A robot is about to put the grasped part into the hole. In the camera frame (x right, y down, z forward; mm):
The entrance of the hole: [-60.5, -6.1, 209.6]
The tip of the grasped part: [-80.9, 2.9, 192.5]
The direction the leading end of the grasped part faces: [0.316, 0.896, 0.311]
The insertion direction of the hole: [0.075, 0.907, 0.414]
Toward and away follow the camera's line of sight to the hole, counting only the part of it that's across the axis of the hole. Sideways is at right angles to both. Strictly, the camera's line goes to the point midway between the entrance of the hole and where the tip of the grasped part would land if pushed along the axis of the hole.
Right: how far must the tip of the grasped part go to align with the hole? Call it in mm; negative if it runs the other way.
26

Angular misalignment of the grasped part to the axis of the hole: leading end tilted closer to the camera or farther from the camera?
closer

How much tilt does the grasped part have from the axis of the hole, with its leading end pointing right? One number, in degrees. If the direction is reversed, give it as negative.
11.0

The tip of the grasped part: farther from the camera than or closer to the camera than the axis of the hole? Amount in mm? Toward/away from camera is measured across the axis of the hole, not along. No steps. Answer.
closer, 10 mm
